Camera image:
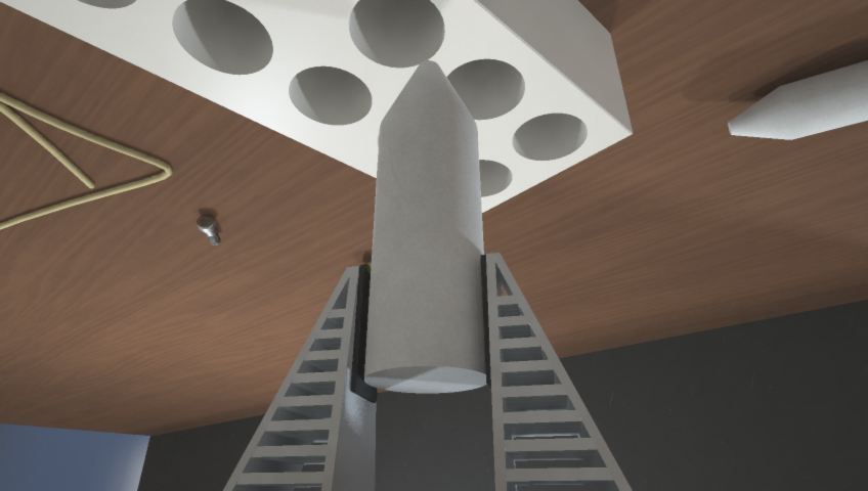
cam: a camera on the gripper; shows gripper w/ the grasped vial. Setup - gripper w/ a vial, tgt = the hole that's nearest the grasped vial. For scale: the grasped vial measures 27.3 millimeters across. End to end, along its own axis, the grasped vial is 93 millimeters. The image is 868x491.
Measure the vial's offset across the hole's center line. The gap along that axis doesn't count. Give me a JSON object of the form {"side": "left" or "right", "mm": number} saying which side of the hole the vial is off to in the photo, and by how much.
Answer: {"side": "right", "mm": 10}
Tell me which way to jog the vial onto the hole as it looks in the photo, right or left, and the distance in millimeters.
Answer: Left, 10 millimeters
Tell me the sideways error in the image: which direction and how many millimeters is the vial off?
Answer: Right, 10 mm
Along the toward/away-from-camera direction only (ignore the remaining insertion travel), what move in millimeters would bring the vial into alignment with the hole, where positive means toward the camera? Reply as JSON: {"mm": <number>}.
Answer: {"mm": 2}
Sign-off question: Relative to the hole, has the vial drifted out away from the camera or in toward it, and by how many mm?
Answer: Out away from the camera, 2 mm
